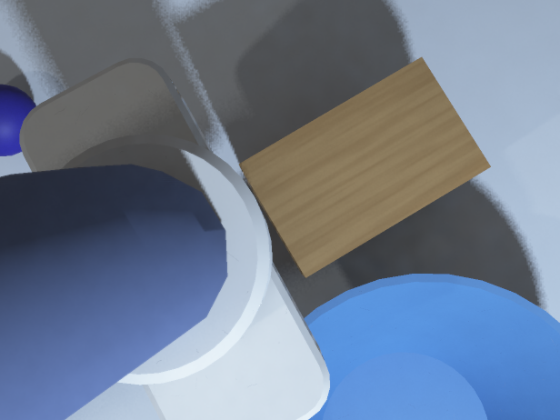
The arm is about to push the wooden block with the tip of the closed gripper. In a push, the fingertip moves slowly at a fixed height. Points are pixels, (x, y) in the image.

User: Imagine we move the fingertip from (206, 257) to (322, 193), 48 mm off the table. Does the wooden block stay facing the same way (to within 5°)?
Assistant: Yes
